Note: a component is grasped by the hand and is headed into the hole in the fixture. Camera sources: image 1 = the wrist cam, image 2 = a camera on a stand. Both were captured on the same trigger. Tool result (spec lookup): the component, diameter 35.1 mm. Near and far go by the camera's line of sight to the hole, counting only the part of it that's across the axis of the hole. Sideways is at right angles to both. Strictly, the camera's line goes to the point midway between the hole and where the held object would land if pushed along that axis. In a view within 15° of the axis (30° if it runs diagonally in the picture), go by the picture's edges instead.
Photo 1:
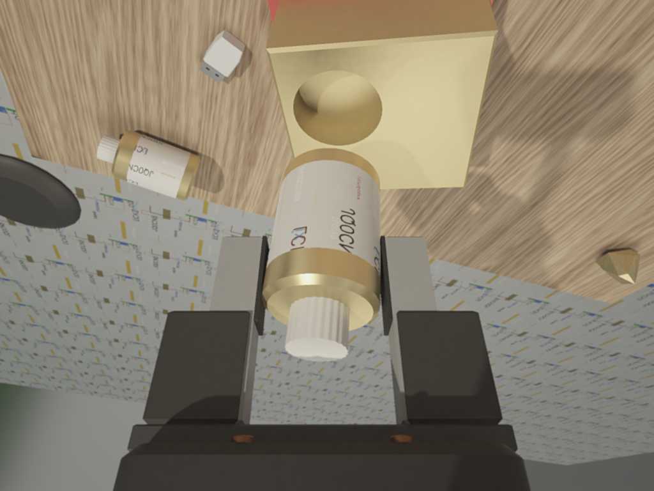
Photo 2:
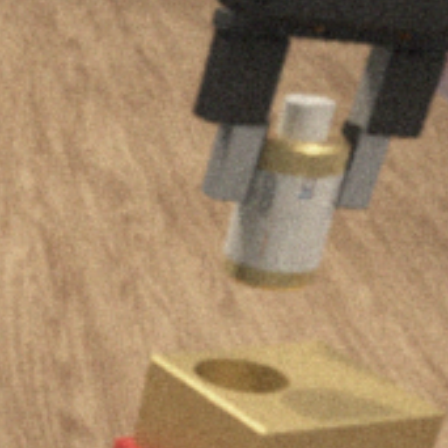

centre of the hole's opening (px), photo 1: (337, 111)
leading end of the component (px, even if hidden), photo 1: (331, 180)
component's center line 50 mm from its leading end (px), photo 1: (320, 303)
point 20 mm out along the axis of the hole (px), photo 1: (334, 143)
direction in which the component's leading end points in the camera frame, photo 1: [0.07, -0.81, 0.58]
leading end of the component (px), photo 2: (266, 277)
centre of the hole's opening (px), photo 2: (241, 375)
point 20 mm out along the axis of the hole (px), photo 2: (253, 326)
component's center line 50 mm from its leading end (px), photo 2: (299, 142)
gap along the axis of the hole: 39 mm
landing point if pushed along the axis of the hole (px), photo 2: (242, 375)
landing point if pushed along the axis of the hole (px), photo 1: (337, 112)
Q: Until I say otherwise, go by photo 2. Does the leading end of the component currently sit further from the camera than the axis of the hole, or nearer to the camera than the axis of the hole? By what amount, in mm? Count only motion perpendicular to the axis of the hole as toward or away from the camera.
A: 0 mm
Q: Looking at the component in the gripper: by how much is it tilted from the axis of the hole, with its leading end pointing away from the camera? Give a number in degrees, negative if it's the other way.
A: 0
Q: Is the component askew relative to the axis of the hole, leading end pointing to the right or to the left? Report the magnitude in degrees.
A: 0°
